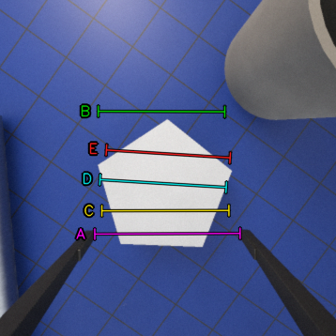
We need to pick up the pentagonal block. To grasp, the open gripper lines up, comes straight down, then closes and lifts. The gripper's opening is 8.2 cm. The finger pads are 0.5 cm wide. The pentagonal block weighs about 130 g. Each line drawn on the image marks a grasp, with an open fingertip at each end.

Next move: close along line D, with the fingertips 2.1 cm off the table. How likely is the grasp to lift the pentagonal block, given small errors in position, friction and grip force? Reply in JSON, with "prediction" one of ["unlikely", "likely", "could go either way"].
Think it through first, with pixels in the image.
Open fingertips: [100, 179] and [226, 187]
Way in: clear.
The fingers overlap it by 1.6 cm from their tips.
Width at the pads: 7.0 cm
Once gripped, the pads press on it about 20° from head-on.
Weight: about 130 g
Center of mass: [164, 181], 0.1 cm horizontally from the middle of where it's gripped
The pads can hold that.
Answer: {"prediction": "likely"}
